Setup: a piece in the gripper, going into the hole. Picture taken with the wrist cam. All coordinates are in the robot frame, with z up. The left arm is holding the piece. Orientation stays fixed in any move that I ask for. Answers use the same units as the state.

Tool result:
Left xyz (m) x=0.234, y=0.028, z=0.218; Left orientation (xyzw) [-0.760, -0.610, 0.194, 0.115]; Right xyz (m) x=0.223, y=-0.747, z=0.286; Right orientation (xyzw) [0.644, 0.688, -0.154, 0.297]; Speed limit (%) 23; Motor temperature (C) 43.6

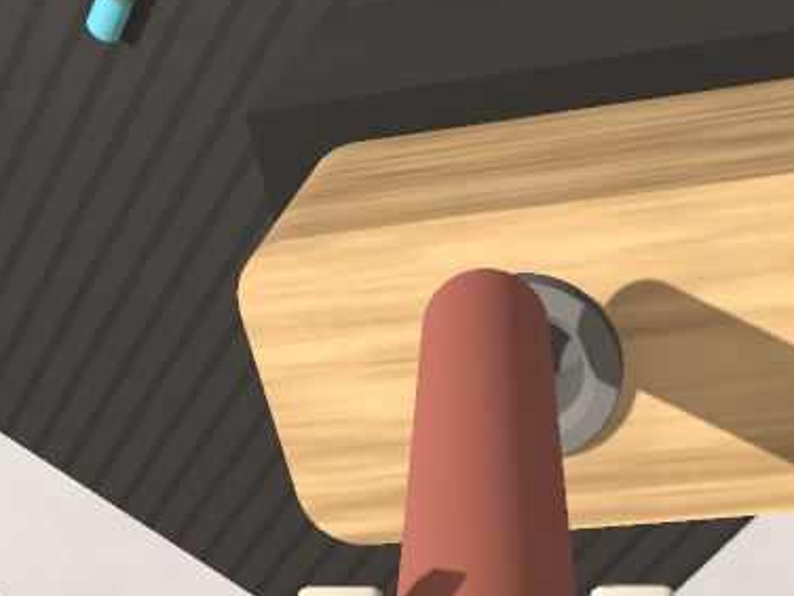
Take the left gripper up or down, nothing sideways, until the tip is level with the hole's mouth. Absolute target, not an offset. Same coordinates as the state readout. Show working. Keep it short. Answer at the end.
Now at x=0.234, y=0.028, z=0.218
Move by x=0.000, y=0.000, z=-0.024
x: 0.234 + 0.000 = 0.234
y: 0.028 + 0.000 = 0.028
z: 0.218 - 0.024 = 0.194
Answer: x=0.234, y=0.028, z=0.194
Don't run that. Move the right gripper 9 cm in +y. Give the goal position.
x=0.223, y=-0.657, z=0.286
